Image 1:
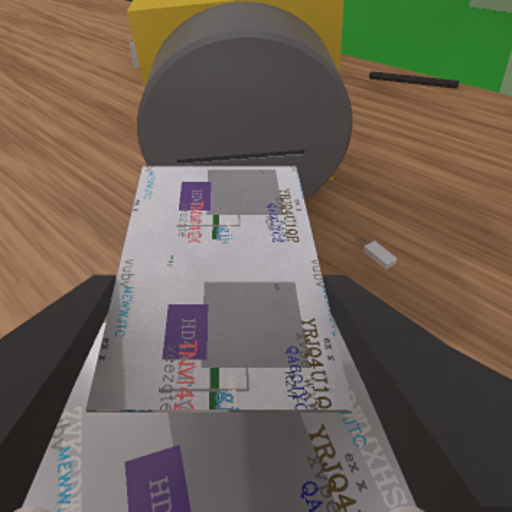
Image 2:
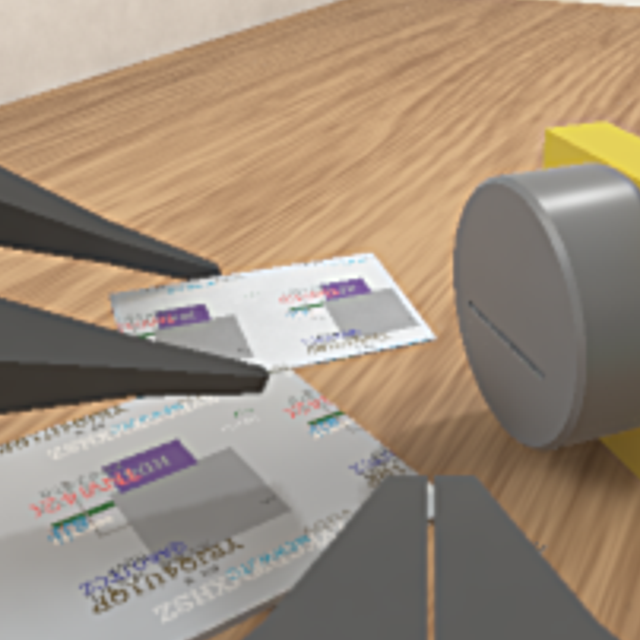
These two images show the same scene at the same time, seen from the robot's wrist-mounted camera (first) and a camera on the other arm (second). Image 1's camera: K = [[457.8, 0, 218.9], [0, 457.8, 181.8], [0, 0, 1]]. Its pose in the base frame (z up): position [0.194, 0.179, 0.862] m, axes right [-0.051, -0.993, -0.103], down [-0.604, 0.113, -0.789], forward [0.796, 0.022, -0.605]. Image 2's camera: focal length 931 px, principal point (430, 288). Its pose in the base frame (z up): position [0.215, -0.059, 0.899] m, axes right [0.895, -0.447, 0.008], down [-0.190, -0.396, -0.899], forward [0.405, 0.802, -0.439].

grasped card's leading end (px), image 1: (219, 167)
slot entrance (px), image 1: (240, 157)
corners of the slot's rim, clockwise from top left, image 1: (178, 160), (304, 150), (304, 154), (178, 163)
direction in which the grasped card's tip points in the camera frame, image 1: [0.00, -0.60, 0.80]
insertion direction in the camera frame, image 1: [0.01, -0.61, 0.79]
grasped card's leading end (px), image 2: (402, 293)
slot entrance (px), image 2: (503, 337)
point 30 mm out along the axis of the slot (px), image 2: (419, 354)
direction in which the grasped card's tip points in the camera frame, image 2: [0.92, -0.16, 0.37]
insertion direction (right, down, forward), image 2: [0.92, -0.16, 0.35]
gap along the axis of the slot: 33 mm
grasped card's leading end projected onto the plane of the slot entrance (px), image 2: (496, 277)
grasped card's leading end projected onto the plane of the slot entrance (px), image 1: (220, 120)
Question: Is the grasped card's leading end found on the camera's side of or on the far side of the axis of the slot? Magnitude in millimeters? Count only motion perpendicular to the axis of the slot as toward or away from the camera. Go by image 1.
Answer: camera's side, 18 mm
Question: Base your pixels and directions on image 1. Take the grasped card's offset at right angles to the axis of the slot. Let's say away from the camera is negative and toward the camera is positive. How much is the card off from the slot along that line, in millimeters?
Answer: +18 mm
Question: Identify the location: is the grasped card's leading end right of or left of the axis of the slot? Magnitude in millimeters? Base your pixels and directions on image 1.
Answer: left, 8 mm
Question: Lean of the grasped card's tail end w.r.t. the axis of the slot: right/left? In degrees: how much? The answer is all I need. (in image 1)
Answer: right, 1°
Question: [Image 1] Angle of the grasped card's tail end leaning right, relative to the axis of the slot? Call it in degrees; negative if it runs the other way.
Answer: 1
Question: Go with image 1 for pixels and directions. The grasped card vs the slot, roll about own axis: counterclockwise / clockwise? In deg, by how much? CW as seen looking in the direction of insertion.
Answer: clockwise, 6°
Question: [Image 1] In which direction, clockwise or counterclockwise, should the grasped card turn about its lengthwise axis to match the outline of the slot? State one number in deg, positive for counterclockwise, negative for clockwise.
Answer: 6
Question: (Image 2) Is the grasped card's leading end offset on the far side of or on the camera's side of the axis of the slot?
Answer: camera's side
